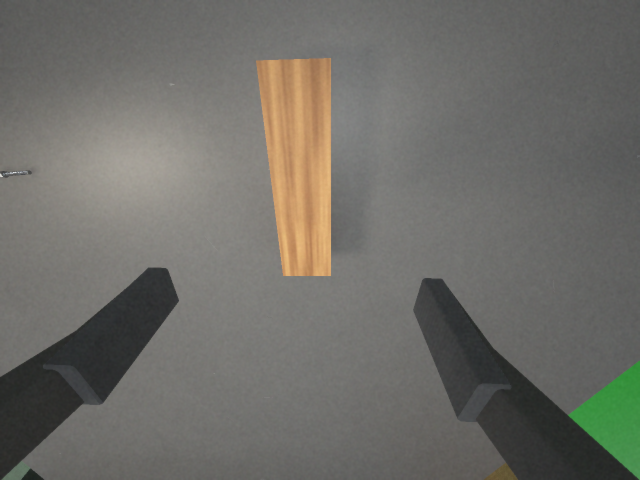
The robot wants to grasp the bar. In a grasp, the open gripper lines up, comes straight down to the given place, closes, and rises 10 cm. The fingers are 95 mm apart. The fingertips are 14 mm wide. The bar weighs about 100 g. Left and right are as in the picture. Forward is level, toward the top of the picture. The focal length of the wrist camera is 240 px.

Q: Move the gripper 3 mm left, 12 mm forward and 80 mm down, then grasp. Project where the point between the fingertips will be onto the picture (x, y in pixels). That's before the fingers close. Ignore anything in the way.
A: (304, 193)

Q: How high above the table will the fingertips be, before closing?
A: 34 mm

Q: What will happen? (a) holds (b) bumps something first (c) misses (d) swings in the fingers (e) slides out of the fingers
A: c
